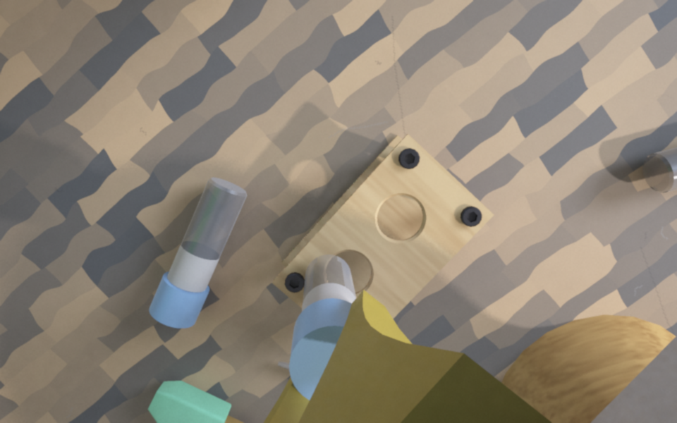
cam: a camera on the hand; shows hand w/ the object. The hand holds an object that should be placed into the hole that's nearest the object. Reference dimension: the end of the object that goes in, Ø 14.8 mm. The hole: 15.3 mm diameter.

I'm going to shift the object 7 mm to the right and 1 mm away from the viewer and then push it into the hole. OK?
No. Tilt the object's rear end 2° to the left and 2° toward the viewer, pivoting on its tip. Then make that move, and slide it straight in.
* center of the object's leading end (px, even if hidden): [328, 275]
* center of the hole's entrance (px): [348, 274]
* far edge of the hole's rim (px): [348, 295]
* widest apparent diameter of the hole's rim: 46 px
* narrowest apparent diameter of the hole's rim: 44 px
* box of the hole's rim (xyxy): [325, 251, 371, 295]
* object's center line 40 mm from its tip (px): [331, 332]
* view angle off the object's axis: 19°
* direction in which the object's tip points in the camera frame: [-0.04, -0.19, 0.98]
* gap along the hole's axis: 4 mm
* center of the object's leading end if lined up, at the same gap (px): [348, 278]
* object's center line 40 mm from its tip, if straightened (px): [324, 327]
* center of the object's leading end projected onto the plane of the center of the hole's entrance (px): [328, 271]
